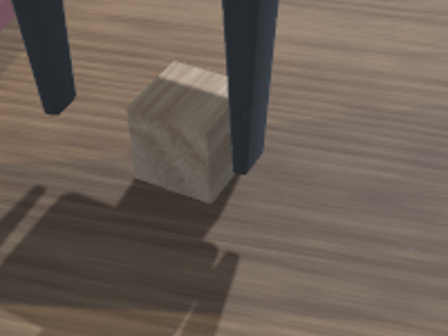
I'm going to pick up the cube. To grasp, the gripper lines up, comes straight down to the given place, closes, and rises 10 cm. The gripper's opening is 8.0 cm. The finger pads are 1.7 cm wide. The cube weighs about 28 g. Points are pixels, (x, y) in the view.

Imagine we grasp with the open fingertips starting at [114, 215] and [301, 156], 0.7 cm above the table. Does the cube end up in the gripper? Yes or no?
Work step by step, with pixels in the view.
Way in: clear.
The fingers overlap it by 2.9 cm from their tips.
They only catch its edge, so the first finger pushes it aside.
Answer: No
